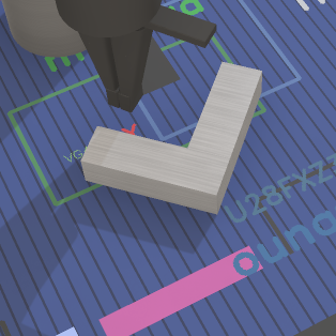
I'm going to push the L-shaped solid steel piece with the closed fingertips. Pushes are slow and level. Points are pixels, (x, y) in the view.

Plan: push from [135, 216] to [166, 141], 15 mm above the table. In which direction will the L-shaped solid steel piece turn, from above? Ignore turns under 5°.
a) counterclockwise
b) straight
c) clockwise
c
